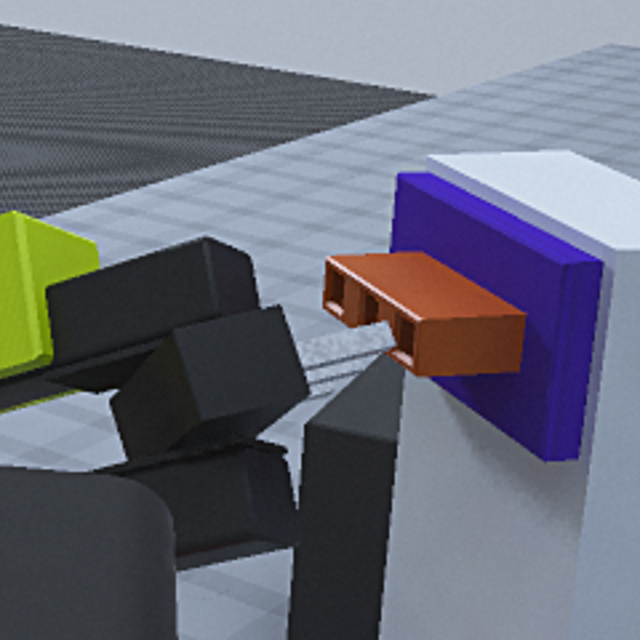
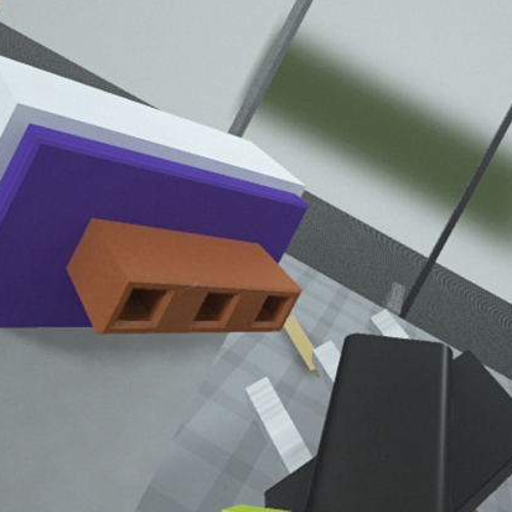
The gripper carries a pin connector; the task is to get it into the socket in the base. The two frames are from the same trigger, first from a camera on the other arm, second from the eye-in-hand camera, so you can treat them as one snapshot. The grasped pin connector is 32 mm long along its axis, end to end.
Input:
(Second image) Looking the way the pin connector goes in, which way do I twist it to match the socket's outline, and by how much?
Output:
Clockwise, 36°
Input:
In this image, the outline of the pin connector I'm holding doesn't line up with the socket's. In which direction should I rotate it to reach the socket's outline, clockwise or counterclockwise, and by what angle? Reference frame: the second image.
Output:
Clockwise, 36°.
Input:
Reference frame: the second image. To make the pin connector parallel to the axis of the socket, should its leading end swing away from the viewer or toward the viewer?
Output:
Away
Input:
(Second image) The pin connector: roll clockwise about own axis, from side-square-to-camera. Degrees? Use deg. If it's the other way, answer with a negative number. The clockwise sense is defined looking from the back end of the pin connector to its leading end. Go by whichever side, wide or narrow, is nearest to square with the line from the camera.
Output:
20
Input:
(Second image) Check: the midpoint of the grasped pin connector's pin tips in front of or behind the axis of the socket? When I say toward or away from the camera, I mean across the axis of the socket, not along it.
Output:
Behind
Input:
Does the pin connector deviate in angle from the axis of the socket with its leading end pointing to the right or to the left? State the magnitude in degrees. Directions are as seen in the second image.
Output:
6° right
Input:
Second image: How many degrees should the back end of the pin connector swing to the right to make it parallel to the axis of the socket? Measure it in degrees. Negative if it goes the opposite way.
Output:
6
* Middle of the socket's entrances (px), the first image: [367, 313]
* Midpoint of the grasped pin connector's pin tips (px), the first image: [356, 360]
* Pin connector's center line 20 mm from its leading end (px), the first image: [229, 390]
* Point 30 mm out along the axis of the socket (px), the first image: [184, 323]
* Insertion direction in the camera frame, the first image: [0.98, -0.04, 0.21]
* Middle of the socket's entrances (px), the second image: [216, 310]
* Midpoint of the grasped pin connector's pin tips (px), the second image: [321, 351]
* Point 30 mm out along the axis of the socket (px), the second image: [323, 455]
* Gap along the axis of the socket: 9.7 mm
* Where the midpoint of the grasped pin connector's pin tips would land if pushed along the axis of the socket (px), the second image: [291, 317]
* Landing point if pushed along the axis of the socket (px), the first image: [418, 356]
